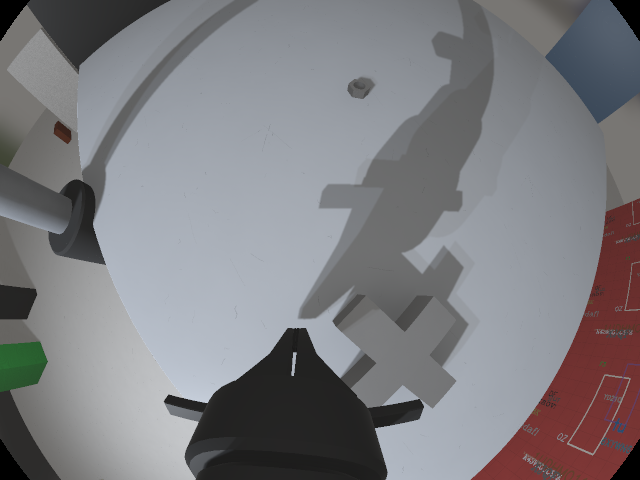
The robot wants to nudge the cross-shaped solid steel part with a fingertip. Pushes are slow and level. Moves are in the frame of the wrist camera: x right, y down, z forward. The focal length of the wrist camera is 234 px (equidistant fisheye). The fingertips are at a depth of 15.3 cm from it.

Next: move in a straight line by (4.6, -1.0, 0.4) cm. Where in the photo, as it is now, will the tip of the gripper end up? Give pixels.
(362, 314)

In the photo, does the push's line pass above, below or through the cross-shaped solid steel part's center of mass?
Above it

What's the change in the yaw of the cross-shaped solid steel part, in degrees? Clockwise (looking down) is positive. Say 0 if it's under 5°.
23
